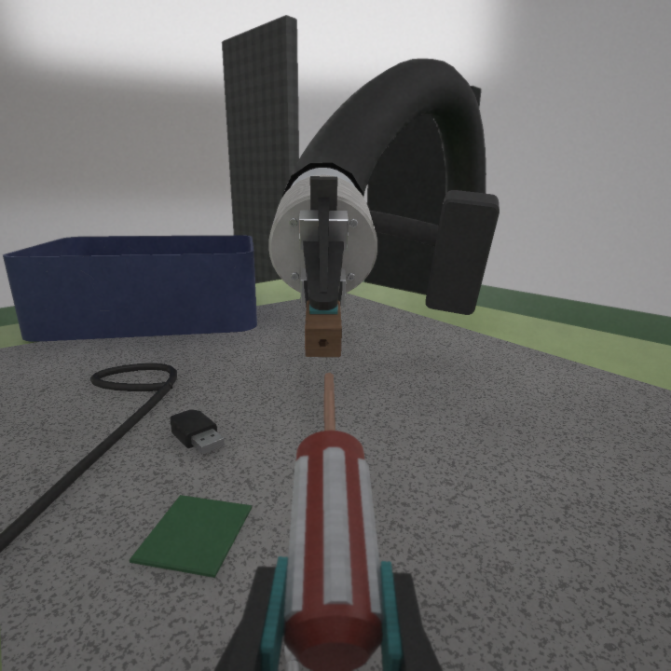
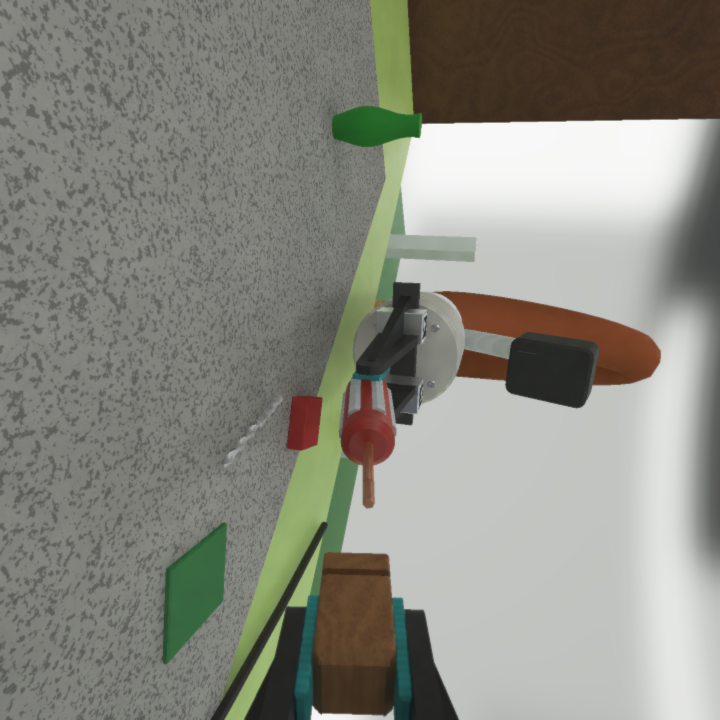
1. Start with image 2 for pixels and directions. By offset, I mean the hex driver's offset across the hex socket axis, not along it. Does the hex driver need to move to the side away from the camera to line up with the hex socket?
Yes
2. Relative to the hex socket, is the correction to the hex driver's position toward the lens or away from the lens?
Away from the lens
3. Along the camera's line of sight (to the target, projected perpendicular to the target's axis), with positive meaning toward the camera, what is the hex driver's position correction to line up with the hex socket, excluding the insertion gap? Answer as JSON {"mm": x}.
{"mm": -2}
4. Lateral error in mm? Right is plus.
3 mm
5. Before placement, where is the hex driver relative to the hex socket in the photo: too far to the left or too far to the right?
It's too far to the right.
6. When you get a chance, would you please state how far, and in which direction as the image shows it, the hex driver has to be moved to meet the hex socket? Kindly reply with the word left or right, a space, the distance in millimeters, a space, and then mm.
left 3 mm
